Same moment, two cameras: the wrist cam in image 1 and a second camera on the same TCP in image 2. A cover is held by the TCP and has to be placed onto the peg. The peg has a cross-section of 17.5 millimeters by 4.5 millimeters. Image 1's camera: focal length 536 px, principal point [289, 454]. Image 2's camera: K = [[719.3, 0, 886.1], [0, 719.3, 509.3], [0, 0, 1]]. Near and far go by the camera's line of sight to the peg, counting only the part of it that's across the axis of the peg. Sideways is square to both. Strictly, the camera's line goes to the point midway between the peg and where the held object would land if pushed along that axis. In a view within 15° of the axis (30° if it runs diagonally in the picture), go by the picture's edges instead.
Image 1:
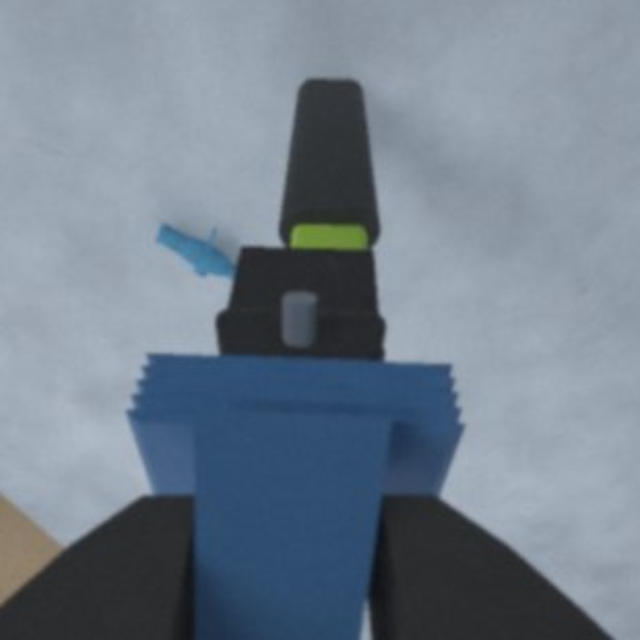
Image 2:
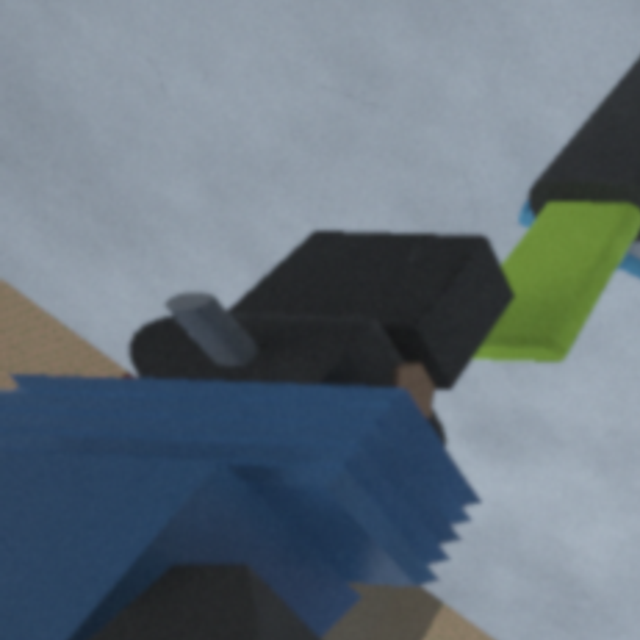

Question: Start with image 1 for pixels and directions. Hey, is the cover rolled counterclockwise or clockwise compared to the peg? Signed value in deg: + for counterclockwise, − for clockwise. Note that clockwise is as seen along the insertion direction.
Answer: 0
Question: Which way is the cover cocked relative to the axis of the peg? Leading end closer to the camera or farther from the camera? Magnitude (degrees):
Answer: Closer, 2°
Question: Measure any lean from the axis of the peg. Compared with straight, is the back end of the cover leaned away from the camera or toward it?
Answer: Away from the camera
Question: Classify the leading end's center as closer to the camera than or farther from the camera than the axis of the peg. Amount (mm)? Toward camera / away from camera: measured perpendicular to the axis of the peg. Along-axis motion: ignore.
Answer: Closer, 14.3 mm
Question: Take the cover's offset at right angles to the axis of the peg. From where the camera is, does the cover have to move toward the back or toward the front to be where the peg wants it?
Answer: back
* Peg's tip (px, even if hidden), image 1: [328, 337]
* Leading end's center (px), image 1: [306, 271]
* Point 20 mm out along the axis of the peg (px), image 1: [327, 411]
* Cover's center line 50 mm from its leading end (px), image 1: [288, 523]
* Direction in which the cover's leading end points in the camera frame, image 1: [0.06, -0.77, 0.64]
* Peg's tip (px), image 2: [502, 353]
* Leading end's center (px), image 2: [418, 264]
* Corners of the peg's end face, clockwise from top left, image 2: [446, 345], [551, 348], [557, 361], [453, 358]
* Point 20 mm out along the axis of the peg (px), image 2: [436, 452]
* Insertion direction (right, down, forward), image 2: [0.05, -0.75, 0.66]
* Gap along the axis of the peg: 1.1 mm
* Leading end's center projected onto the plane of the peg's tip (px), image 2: [422, 259]
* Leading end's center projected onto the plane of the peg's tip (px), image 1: [306, 267]
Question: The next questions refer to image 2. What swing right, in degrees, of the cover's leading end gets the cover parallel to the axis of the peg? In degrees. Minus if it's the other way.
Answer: 1
